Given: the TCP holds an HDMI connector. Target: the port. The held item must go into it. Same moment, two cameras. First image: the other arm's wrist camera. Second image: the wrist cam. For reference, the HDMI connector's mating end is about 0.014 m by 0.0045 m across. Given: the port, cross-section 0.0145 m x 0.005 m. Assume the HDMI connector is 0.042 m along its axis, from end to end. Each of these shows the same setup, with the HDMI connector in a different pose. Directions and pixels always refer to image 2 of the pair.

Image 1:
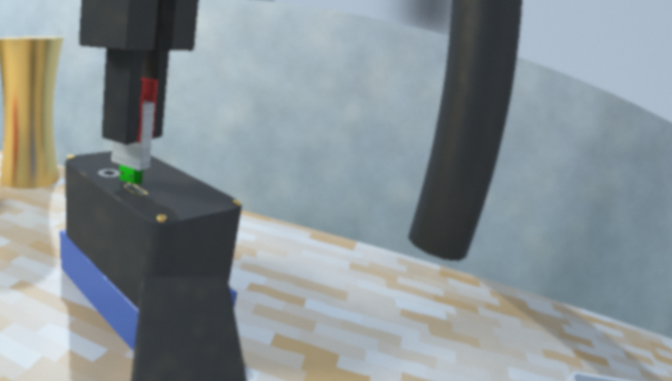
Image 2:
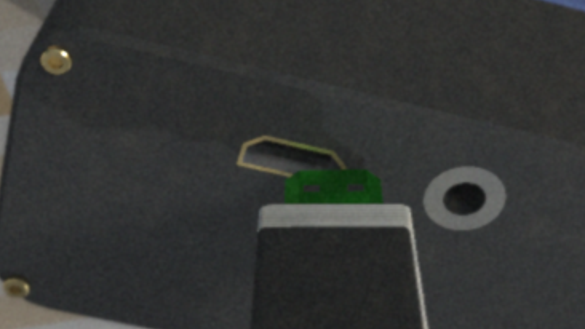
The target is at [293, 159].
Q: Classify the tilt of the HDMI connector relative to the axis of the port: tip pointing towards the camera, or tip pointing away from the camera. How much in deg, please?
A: 0.0°
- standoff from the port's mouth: 2.1 mm

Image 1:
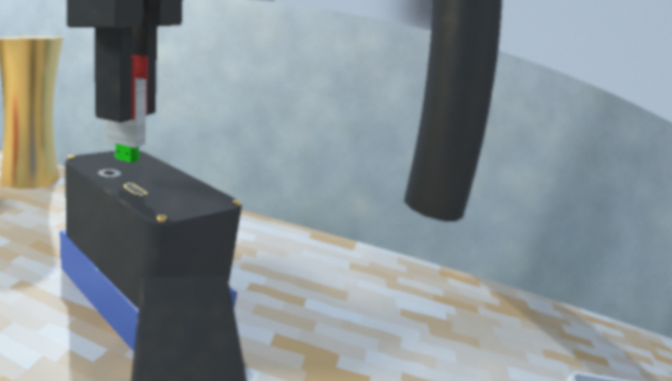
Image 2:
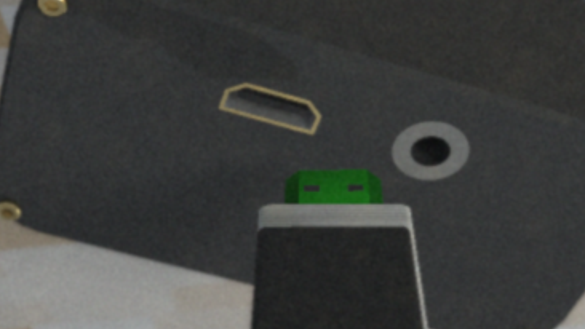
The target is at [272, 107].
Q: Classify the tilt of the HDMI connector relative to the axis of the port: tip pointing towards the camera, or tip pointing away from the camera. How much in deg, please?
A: away, 3.7°
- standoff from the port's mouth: 12.6 mm

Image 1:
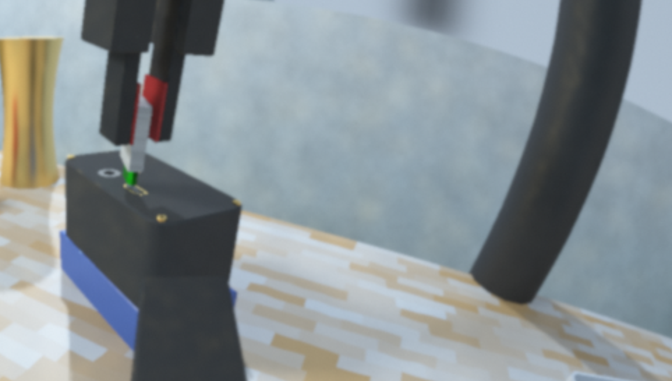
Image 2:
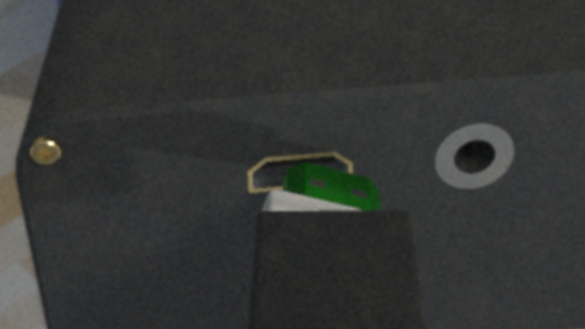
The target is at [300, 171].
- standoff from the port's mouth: 3.5 mm
